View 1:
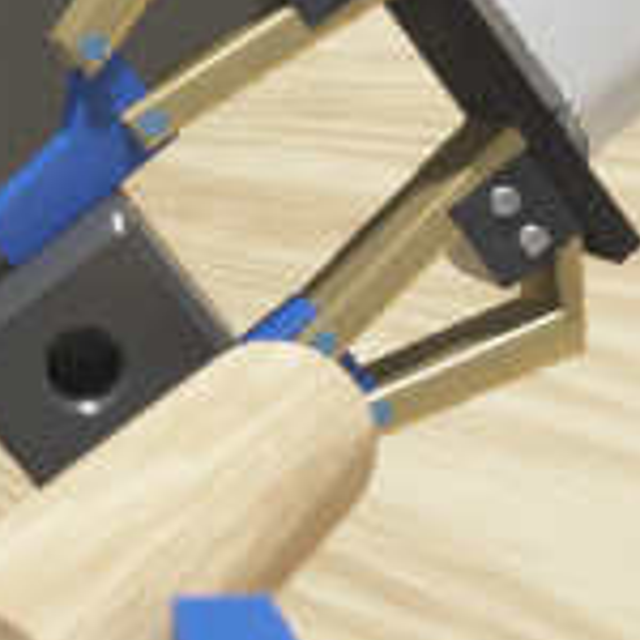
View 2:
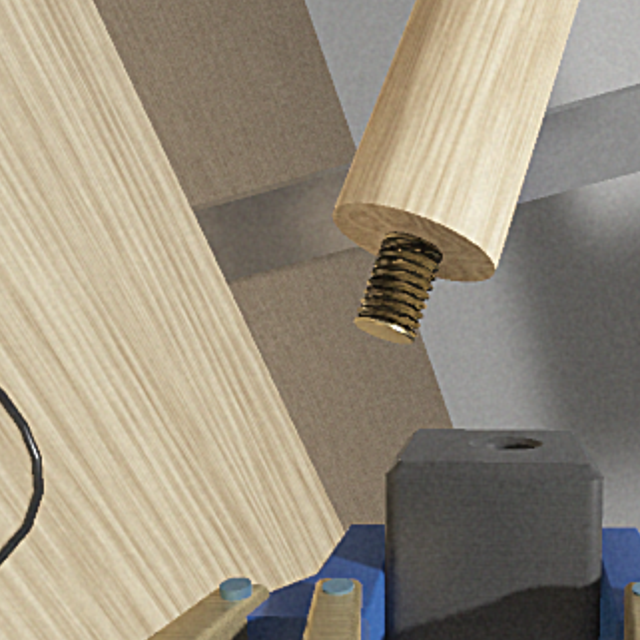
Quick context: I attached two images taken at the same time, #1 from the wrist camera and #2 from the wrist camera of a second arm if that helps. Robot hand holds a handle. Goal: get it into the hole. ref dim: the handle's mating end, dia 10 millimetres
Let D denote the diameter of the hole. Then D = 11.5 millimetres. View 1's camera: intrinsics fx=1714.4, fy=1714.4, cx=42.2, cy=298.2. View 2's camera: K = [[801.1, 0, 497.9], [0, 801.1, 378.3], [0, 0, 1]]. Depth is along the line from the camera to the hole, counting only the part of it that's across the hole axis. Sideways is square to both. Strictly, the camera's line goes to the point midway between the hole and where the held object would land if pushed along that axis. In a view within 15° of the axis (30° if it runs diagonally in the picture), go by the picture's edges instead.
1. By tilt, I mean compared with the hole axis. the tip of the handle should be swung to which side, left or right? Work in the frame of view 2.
right
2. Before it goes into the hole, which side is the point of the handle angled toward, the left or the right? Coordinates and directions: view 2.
It's angled toward the left.
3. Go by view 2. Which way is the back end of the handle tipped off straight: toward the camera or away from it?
The back end is tipped away from the camera.
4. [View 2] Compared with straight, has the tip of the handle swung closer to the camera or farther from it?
closer
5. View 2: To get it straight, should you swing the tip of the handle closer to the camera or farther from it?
farther
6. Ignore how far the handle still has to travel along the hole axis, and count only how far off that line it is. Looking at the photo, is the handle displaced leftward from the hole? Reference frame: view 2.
Yes
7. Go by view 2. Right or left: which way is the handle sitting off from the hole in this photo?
left
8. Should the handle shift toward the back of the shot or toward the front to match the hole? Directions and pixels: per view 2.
Toward the back
